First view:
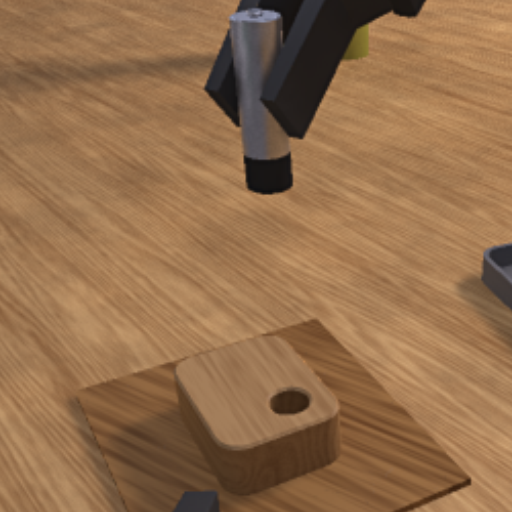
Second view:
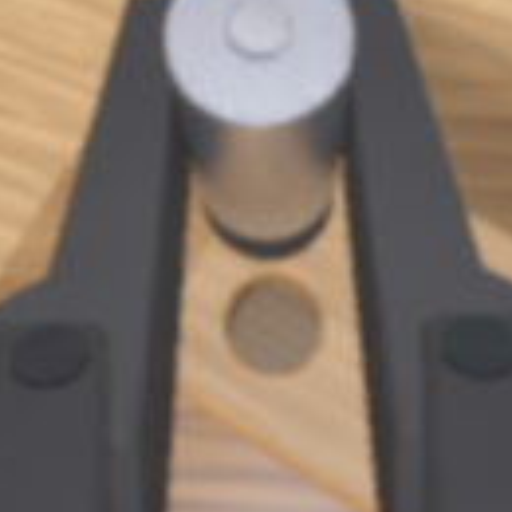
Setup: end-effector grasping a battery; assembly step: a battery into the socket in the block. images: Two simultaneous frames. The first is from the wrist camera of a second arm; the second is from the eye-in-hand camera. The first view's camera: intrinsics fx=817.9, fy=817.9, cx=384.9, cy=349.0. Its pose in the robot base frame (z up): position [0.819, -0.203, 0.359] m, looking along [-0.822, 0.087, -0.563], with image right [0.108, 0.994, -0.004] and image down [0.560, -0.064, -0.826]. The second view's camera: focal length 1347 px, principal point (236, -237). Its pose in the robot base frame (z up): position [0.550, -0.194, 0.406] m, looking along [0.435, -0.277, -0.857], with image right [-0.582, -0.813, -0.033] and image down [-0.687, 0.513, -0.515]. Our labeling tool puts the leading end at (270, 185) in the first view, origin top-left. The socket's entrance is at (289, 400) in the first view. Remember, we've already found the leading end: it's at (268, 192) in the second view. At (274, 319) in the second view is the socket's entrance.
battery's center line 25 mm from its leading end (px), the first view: (262, 105)
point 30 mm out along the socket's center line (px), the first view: (283, 331)
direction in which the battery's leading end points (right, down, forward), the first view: [0.00, 0.83, 0.57]
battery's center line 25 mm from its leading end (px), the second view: (264, 126)
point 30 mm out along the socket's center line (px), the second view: (272, 285)
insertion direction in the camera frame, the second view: [0.03, 0.51, 0.86]
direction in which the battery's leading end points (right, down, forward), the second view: [0.03, 0.52, 0.86]
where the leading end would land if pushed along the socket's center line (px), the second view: (274, 319)
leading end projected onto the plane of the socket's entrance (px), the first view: (289, 400)
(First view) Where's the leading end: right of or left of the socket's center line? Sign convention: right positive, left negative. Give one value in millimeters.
0.0
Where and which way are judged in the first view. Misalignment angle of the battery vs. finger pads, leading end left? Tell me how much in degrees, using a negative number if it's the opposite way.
0.1
